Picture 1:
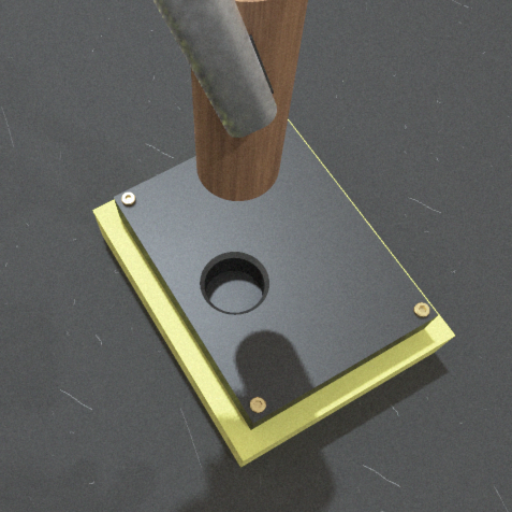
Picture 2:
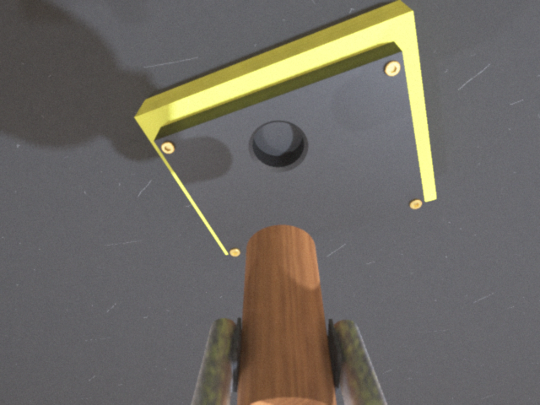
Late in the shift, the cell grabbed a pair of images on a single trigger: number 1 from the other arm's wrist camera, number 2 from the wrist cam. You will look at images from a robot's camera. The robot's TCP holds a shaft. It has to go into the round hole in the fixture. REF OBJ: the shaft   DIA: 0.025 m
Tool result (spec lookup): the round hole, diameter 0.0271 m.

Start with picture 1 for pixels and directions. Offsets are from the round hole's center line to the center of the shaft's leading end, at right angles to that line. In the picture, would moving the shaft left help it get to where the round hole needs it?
No
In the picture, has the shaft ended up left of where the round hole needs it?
Yes
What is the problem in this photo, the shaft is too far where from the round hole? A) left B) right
A
